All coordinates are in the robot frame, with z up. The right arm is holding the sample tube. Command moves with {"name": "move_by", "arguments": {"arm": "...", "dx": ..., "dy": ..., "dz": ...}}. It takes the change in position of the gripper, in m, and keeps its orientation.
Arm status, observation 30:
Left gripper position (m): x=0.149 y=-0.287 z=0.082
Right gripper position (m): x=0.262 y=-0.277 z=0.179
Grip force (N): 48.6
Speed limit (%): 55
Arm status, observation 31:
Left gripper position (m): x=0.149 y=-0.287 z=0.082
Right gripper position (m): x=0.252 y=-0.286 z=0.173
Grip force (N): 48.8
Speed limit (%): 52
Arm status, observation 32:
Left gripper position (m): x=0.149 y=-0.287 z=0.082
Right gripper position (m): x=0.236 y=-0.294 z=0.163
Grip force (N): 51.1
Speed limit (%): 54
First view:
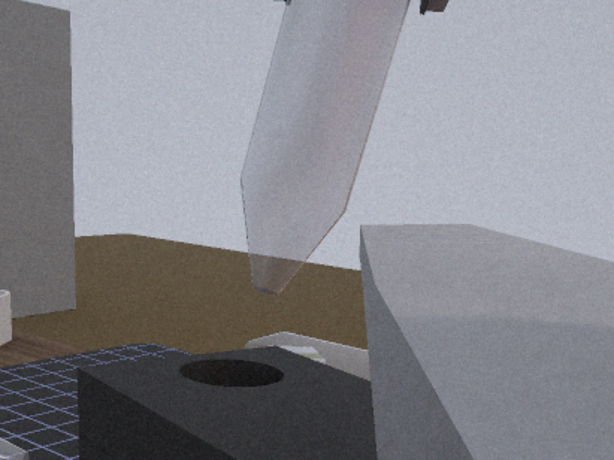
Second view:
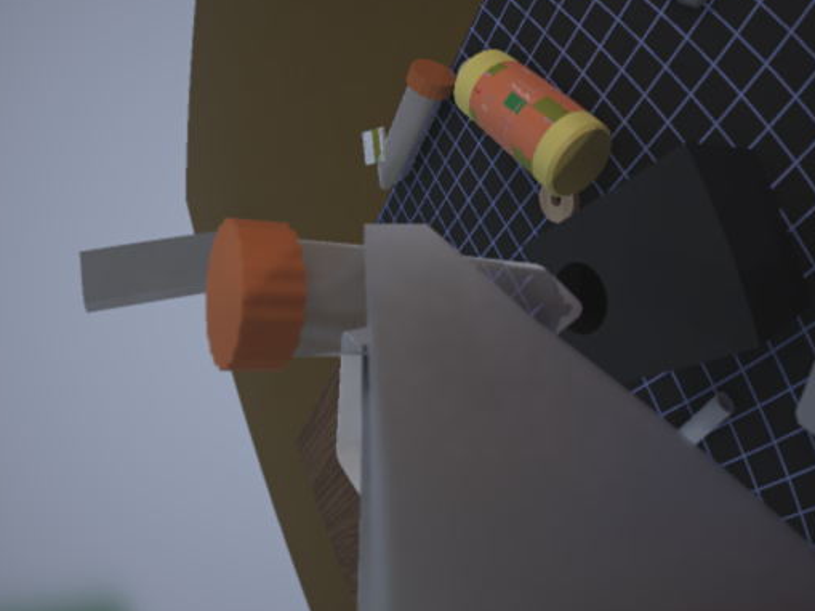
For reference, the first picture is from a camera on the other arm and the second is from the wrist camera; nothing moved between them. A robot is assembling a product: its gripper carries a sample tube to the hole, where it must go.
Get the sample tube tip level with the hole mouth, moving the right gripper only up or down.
{"name": "move_by", "arguments": {"arm": "right", "dx": 0.000, "dy": 0.000, "dz": -0.026}}
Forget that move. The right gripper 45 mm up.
{"name": "move_by", "arguments": {"arm": "right", "dx": 0.000, "dy": 0.000, "dz": 0.045}}
